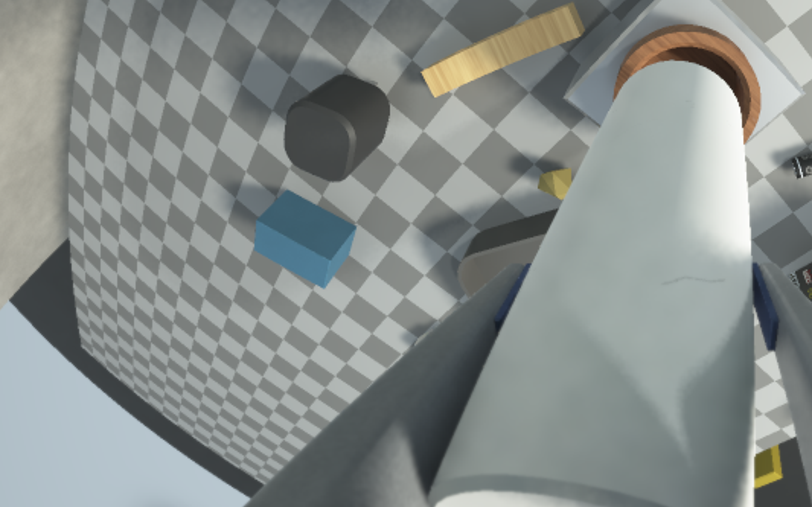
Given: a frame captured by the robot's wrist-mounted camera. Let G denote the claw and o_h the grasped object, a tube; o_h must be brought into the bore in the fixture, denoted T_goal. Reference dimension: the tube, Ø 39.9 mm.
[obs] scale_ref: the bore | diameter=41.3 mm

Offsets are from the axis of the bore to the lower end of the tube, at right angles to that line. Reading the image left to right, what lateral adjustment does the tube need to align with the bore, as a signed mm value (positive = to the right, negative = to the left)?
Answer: +4.2 mm

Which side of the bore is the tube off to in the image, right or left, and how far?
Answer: Left, 4.2 mm

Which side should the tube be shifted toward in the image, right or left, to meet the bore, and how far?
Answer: Right, 4.2 mm

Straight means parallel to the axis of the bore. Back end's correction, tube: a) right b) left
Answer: a

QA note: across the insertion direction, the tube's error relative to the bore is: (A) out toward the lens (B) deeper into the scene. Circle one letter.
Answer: A
